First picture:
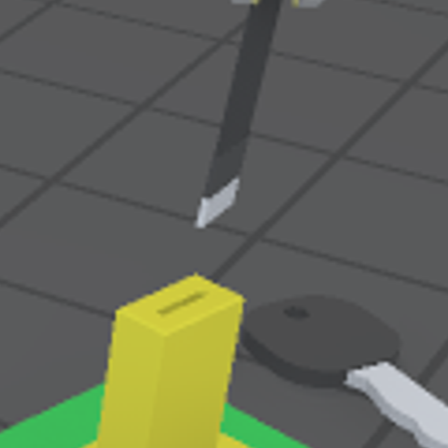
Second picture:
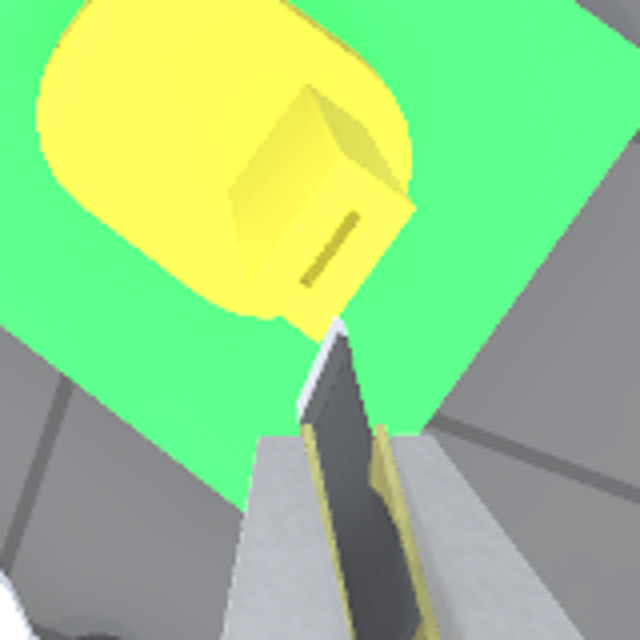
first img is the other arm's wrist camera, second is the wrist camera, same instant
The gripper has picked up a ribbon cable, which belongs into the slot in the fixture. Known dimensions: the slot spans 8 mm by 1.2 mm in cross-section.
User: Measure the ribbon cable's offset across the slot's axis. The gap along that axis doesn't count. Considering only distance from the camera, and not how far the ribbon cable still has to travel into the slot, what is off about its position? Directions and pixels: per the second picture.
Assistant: It is too far from the camera
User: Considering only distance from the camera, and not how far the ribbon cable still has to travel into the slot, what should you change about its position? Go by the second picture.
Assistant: Move it closer to the camera
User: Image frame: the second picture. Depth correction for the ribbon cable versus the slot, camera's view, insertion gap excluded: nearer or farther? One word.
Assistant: nearer
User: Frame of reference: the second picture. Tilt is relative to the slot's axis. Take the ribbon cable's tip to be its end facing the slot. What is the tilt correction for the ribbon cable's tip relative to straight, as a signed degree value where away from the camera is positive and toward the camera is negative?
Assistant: -6°
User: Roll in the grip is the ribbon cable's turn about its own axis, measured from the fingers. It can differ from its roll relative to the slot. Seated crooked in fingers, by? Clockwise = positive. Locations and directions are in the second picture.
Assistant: +25°
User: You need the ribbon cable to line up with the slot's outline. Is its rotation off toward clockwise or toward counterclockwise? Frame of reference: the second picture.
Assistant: It's off toward counterclockwise.
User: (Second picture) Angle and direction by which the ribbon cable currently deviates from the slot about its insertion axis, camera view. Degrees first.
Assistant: 12° counterclockwise
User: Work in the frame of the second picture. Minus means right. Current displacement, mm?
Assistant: 4 mm
